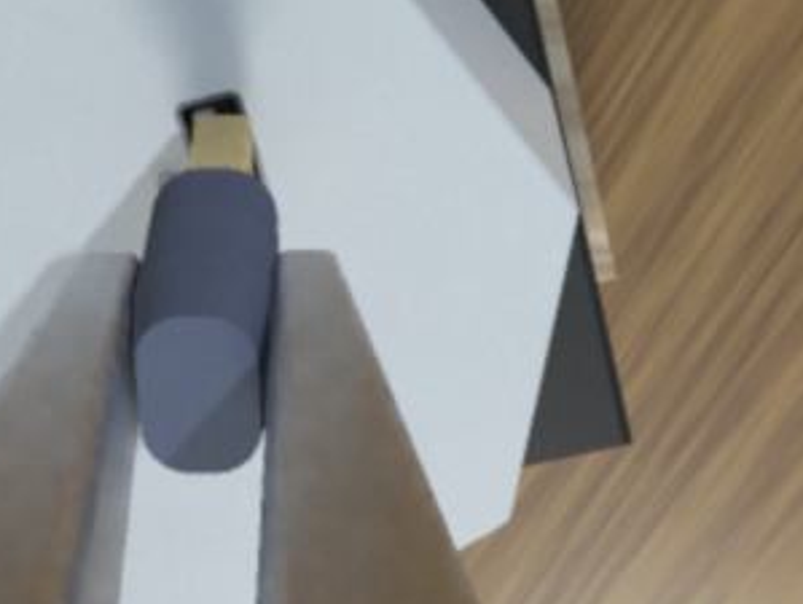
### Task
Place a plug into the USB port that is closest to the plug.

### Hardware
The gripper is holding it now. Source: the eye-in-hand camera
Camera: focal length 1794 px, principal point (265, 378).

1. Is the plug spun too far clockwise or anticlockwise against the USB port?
clockwise
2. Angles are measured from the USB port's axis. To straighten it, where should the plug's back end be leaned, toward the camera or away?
It should be leaned toward the camera.
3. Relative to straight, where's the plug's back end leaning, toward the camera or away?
It's leaning away from the camera.
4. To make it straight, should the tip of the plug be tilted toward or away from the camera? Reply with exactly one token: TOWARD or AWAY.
AWAY
